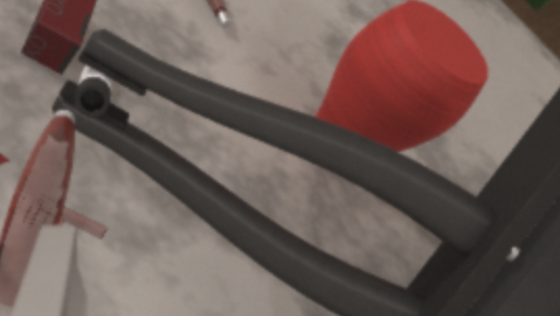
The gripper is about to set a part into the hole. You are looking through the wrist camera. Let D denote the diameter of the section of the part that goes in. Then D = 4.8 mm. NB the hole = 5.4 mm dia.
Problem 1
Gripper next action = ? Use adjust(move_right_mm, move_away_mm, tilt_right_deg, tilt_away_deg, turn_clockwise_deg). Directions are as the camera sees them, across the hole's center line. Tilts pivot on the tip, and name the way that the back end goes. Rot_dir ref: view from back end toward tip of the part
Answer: adjust(4.9, -2.7, 0, 1, 0)
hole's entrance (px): x=91, y=101
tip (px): x=64, y=119
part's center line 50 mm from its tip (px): x=37, y=205
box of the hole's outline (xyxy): [80, 89, 103, 112]
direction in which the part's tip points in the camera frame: [-0.01, -0.34, 0.94]
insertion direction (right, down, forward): [0.00, -0.36, 0.93]
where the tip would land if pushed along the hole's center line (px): x=68, y=105
